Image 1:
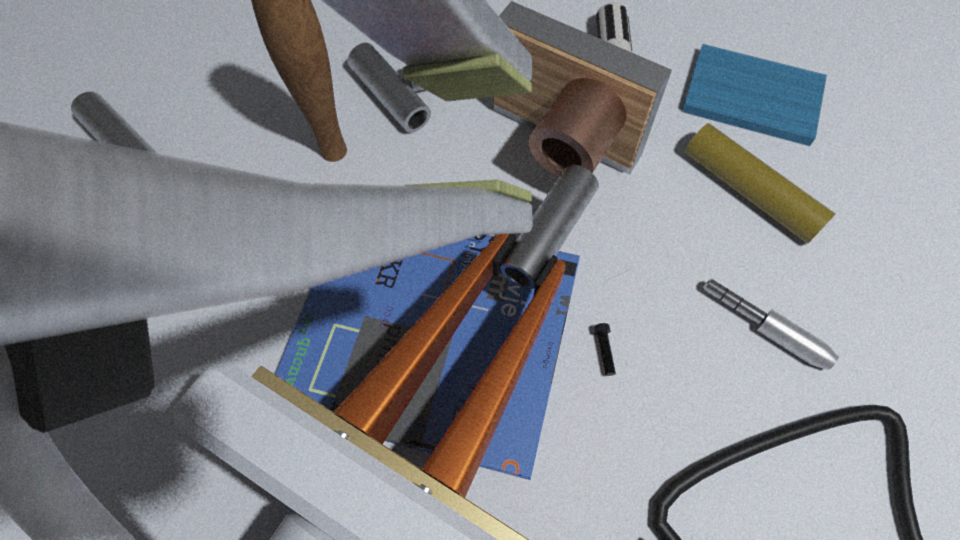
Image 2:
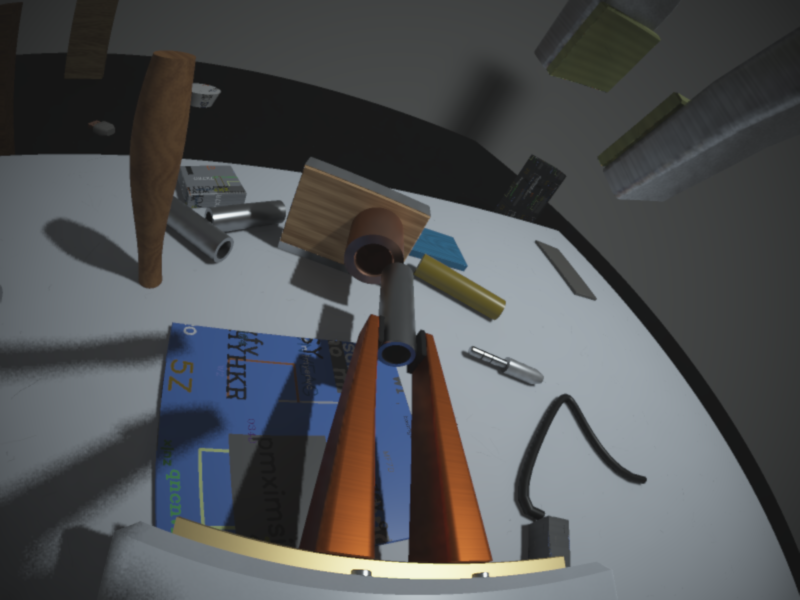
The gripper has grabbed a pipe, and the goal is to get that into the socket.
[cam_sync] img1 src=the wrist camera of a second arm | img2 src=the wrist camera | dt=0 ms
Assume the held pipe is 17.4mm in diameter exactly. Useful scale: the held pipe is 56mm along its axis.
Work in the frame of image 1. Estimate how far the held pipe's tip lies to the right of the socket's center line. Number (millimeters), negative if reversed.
14
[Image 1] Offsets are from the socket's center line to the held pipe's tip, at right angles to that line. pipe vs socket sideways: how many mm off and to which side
14 mm, right
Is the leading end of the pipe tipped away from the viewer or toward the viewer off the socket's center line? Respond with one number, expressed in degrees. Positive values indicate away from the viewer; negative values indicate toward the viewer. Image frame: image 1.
0
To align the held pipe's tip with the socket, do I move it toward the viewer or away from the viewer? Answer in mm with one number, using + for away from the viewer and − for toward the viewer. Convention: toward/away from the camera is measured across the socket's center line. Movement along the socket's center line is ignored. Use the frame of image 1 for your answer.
4
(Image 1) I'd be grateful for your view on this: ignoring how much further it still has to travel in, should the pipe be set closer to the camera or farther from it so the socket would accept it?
farther
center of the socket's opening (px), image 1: [560, 155]
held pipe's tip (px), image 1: [581, 178]
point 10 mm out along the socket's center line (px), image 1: [549, 171]
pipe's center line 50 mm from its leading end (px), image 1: [525, 264]
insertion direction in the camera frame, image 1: [0.52, -0.77, 0.37]
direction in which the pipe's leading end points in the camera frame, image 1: [0.52, -0.77, 0.37]
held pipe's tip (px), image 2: [397, 275]
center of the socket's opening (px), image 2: [373, 260]
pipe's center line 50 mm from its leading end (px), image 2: [396, 343]
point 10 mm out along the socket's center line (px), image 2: [372, 271]
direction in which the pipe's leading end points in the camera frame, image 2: [0.00, -0.64, 0.77]
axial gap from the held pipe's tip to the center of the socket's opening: 6 mm
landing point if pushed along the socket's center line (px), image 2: [397, 269]
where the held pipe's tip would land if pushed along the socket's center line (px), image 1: [588, 168]
